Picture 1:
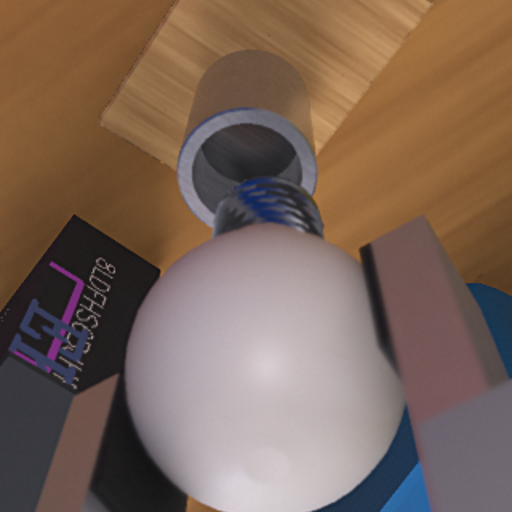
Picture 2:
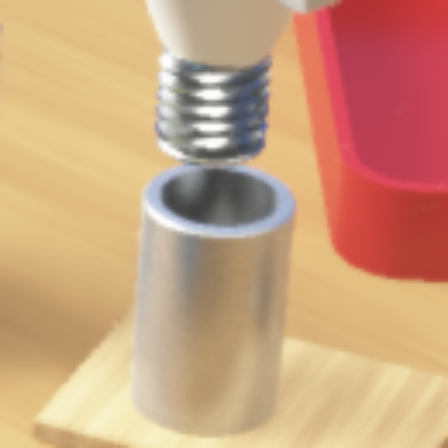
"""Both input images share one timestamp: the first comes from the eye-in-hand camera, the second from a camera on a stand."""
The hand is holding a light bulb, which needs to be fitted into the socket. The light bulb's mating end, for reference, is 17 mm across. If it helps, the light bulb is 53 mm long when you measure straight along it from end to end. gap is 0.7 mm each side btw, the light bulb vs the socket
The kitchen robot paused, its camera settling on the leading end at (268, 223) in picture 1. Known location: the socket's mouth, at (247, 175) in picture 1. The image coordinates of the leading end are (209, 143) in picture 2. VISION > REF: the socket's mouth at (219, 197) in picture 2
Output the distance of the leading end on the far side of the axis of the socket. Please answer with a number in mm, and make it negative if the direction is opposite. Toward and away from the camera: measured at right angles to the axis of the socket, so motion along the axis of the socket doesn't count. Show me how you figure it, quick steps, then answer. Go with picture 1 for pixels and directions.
Picture 1: leading end at (268, 223), socket at (247, 175)
Picture 2: leading end at (209, 143), socket at (219, 197)
Let g be the gap along the axis, d the offset away from picture 1's camera, and s the offset to the right in picture 1
s ≈ 3.7 mm
In picture 1 it looks 7.2 mm out along the axis: 0.4 g + 0.91 d - 0.03 s = 7.2
In picture 2 it looks 7.9 mm out along the axis: 0.88 g - 0.11 d - 0.46 s = 7.9
Solving: g = 11.3 mm, d = 3.1 mm
Answer: 3.1
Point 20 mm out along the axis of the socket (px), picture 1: (243, 231)
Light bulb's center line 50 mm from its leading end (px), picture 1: (266, 448)
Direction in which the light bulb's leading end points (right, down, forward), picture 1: [0.00, -0.38, 0.92]
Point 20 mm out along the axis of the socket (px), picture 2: (228, 78)
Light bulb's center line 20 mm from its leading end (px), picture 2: (219, 20)
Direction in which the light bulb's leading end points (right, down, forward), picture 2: [-0.04, 0.78, 0.62]
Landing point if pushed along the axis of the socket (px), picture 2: (204, 210)
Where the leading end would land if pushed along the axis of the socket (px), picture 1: (268, 192)
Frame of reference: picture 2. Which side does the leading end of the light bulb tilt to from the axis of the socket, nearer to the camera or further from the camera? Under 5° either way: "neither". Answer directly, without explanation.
neither
